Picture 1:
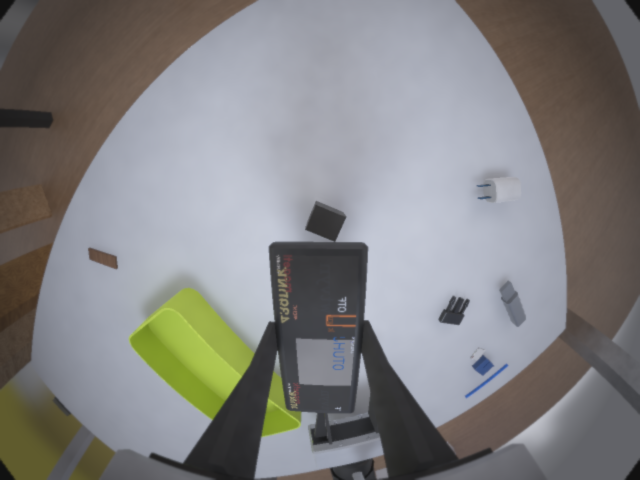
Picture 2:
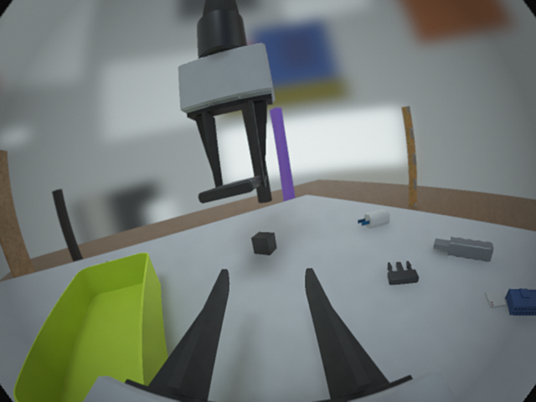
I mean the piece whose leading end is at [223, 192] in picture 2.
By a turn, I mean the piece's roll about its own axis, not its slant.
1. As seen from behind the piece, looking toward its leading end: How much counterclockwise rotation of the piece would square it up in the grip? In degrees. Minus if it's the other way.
5
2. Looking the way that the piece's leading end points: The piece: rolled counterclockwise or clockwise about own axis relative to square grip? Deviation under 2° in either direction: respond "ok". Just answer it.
Clockwise
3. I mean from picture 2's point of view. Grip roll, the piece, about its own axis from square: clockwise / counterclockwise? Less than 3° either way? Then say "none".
Counterclockwise
